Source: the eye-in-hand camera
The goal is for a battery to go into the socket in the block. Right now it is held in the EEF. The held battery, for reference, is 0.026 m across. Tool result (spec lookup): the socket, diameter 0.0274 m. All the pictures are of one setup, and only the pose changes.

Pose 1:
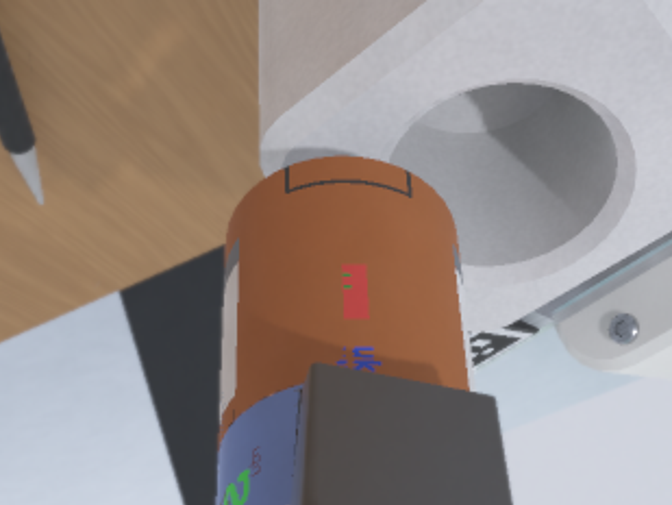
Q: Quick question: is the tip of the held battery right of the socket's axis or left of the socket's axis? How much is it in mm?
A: 18.9 mm left
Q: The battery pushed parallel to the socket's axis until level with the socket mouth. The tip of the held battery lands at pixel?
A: x=339, y=206
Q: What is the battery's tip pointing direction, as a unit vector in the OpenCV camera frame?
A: [-0.06, -0.84, 0.54]

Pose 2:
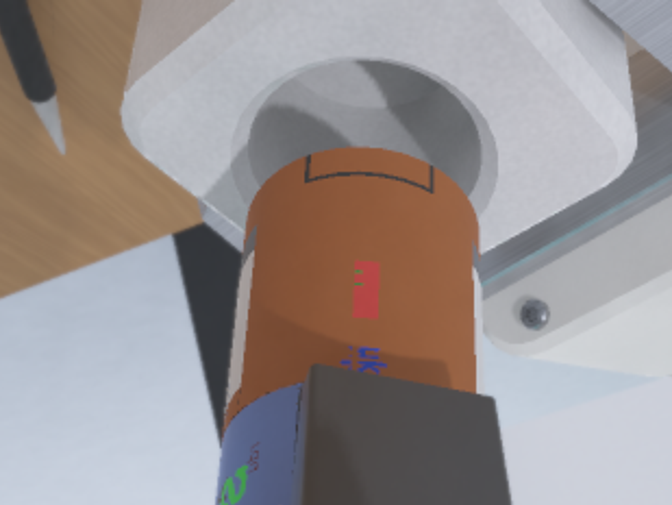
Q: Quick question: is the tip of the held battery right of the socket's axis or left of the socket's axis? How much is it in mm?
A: 0.1 mm right
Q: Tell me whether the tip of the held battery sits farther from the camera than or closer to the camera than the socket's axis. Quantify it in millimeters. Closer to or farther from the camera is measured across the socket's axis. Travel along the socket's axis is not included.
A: 0.0 mm
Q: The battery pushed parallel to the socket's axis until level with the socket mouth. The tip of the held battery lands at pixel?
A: x=365, y=170
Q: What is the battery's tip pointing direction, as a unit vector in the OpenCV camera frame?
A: [0.01, -0.86, 0.51]

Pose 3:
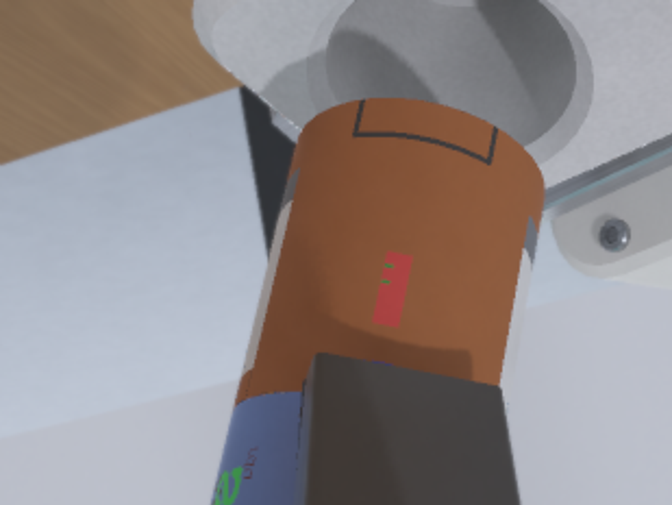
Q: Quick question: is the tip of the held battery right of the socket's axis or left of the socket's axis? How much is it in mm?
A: 2.1 mm left
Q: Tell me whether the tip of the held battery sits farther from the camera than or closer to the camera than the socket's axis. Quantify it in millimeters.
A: 1.1 mm closer
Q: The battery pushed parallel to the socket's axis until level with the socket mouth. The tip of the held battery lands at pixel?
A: x=430, y=79
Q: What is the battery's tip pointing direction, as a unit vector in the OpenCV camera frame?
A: [0.18, -0.95, 0.25]

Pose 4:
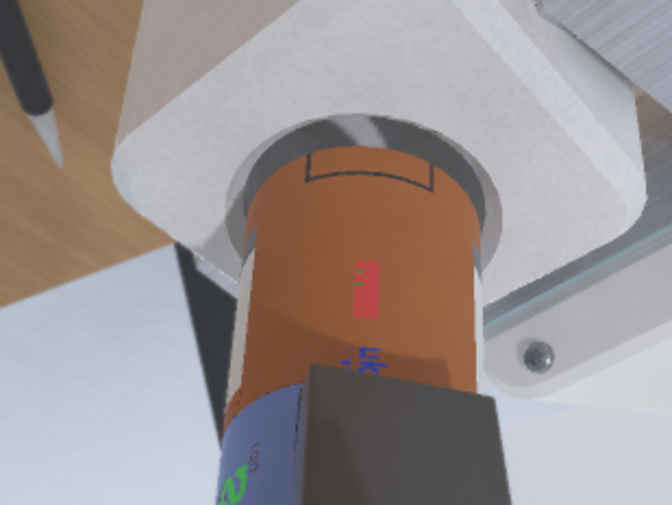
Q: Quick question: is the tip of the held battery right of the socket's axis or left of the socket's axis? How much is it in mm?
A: 0.0 mm
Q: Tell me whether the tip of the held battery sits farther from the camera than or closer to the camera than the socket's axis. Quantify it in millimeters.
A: 0.0 mm
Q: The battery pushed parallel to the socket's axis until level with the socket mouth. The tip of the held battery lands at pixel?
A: x=364, y=225
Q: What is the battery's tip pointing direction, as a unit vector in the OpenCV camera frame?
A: [0.01, -0.86, 0.51]

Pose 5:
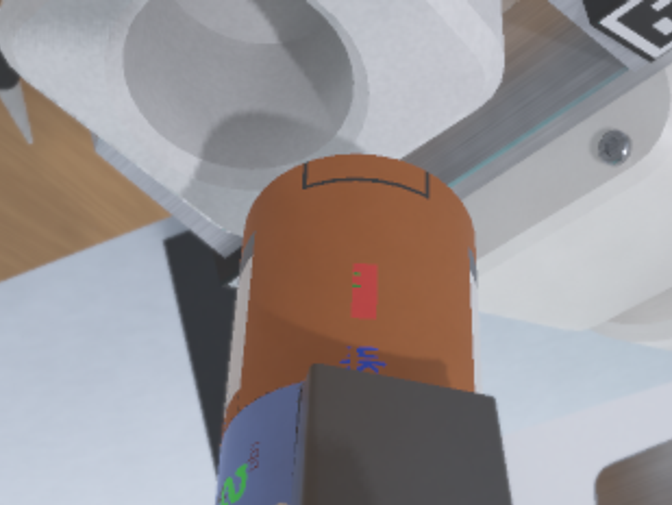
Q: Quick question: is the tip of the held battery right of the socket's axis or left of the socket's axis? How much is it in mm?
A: 15.4 mm right
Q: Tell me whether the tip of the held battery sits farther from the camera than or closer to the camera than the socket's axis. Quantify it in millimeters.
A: 2.2 mm farther
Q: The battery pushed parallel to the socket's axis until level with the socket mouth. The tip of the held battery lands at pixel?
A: x=364, y=121
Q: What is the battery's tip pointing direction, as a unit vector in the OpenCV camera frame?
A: [0.00, -0.84, 0.54]

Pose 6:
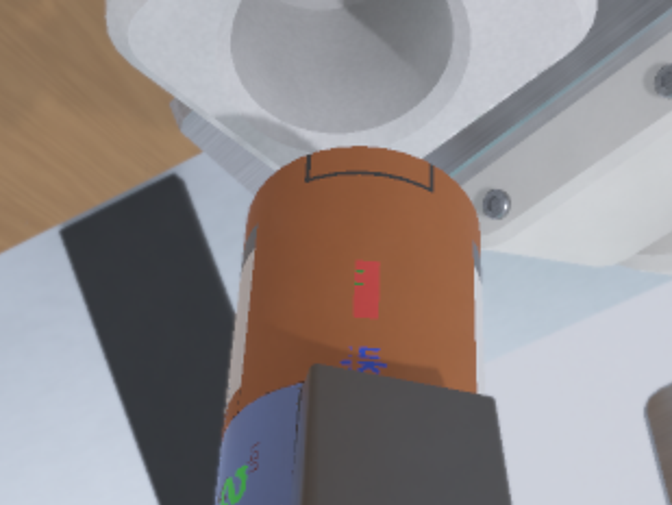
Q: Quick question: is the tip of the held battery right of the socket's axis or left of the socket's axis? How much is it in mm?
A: 0.9 mm left
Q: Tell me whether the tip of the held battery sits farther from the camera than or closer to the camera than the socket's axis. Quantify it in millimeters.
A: 2.0 mm farther
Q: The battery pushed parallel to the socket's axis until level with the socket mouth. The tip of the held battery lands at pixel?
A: x=339, y=70
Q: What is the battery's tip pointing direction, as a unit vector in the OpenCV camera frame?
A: [0.01, -0.86, 0.51]

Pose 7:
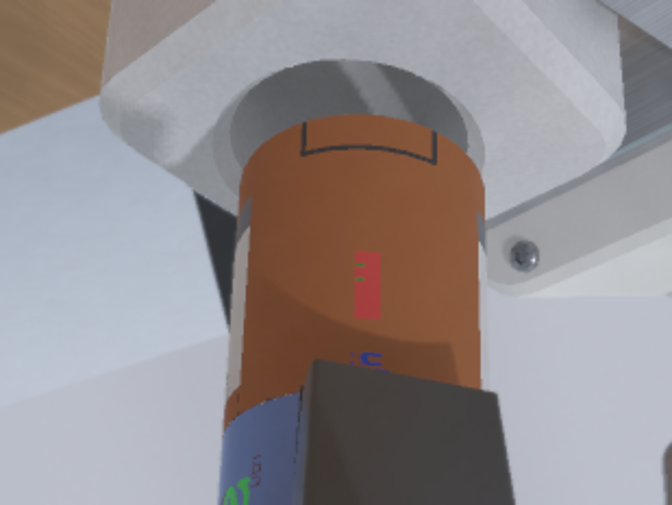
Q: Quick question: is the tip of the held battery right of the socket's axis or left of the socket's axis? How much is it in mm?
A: 1.6 mm right
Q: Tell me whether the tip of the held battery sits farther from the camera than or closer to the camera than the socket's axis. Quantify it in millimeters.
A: 6.2 mm closer
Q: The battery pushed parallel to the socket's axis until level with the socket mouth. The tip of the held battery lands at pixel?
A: x=364, y=122
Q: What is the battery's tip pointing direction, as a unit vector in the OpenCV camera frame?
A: [0.00, -0.93, 0.36]

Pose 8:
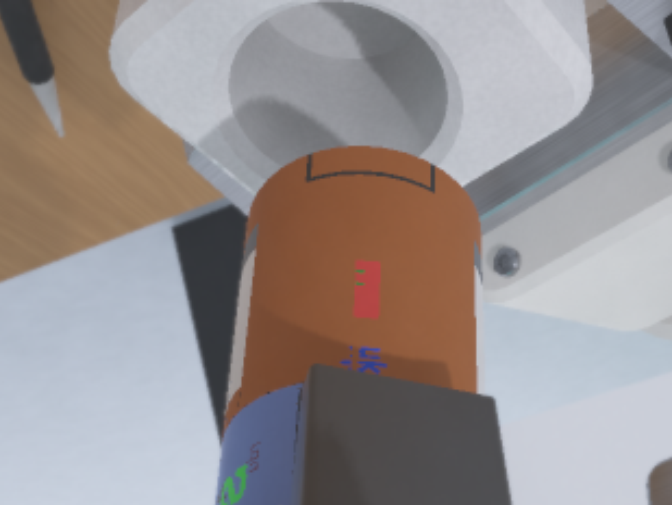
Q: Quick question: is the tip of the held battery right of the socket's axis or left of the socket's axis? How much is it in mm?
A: 3.9 mm right
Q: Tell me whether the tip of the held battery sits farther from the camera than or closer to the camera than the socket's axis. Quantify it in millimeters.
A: 3.0 mm closer
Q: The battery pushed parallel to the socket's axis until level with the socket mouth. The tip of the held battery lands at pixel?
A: x=370, y=91
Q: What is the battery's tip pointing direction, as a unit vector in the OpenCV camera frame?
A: [0.01, -0.86, 0.51]
